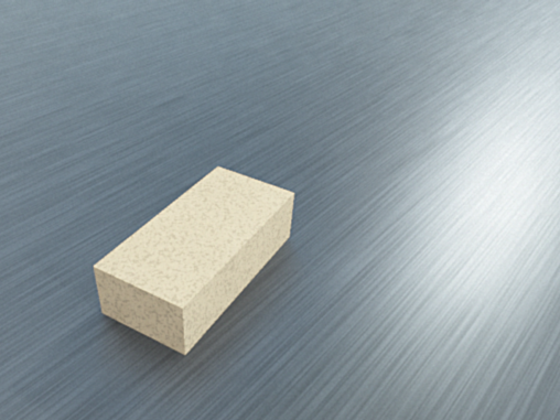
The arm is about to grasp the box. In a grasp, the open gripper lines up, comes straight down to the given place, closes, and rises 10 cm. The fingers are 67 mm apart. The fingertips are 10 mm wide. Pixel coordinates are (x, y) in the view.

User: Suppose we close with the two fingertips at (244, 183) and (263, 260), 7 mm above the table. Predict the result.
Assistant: A finger hits the box on the way in.
